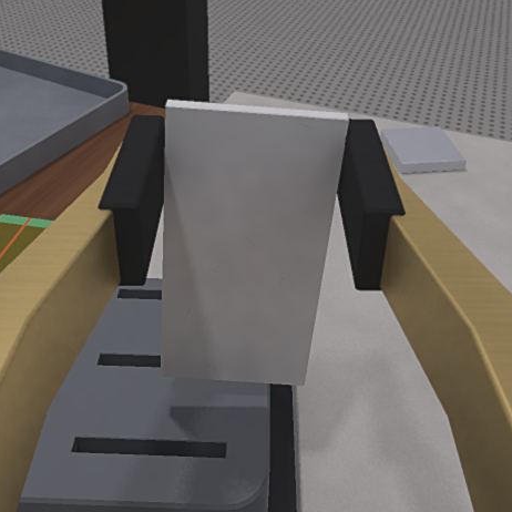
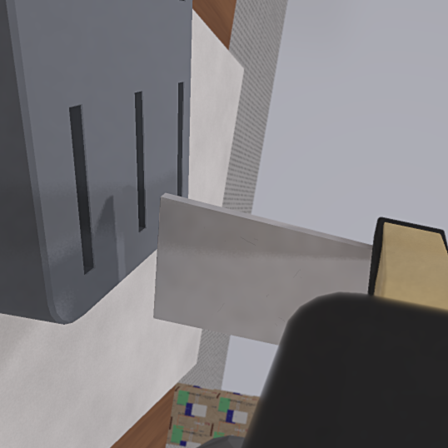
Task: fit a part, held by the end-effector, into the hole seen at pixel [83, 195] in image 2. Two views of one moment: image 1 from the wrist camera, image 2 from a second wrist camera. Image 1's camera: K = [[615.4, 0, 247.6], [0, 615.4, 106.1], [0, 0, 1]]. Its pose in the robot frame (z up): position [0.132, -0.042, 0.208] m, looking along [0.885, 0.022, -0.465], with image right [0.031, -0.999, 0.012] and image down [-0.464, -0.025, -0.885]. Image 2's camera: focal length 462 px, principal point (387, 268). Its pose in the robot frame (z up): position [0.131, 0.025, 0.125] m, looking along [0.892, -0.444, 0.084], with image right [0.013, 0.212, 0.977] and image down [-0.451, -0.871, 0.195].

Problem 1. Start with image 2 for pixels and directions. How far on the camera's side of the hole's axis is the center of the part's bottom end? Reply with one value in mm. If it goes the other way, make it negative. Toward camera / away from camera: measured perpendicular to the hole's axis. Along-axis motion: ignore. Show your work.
Image 2: tip at (158, 259), hole at (83, 195)
Image 1: tip at (232, 376), hole at (149, 446)
Let g be the gap along the axis, d the offset away from image 2's camera, and s the offset downward in image 2
s ≈ 10.8 mm
In image 2 it looks 17.8 mm out along the axis: 0.87 g + 0.49 d - 0.03 s = 17.8
In image 1 it looks 21.5 mm across the axis (right is positive): 0.68 d + 0.73 s = 21.5
Solving: g = 9.6 mm, d = 20.0 mm
=> -20.0

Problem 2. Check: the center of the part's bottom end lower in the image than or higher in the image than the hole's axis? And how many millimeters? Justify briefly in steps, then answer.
Tip at (158, 259), hole at (83, 195)
Gap along the axis ≈ 9.5 mm
Pushed straight in, it lands at (119, 251)
Its miss has a component of 47.2 px toward the bottom of the picture
Scale that way ≈ 4.38 px/mm
Offset = 47.2 / 4.38 = 10.8 mm
=> 10.8 mm lower

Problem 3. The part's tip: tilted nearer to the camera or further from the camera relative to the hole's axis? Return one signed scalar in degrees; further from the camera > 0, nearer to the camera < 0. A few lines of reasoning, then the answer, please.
If it were straight, the part would be seen about 69° from end-on
It's seen about 72° from end-on
Its tail end leans 72 - 69 = 3° further from the camera, so its tip points nearer to the camera
=> -3

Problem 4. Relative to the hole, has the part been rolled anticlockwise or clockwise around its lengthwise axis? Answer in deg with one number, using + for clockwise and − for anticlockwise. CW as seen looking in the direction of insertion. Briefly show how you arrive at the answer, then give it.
Across its tip, its midline runs from (155, 315) to (162, 194)
Matched to the hole, that would run from (154, 315) to (162, 194)
So it's rolled about 1° anticlockwise
=> -1

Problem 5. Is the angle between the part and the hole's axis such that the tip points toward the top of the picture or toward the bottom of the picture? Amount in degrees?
2 degrees up
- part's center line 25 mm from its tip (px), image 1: (239, 300)
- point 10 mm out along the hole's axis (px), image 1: (146, 419)
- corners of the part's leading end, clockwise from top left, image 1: (161, 367), (303, 376), (304, 386), (160, 376)
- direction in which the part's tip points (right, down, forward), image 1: [-0.08, 0.89, 0.44]
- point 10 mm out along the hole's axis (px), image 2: (132, 205)
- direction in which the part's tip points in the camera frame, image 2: [-0.96, -0.24, -0.14]
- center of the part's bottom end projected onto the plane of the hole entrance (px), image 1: (232, 402)

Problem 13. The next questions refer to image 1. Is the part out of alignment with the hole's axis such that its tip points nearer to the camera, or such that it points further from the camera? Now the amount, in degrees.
1 degree nearer
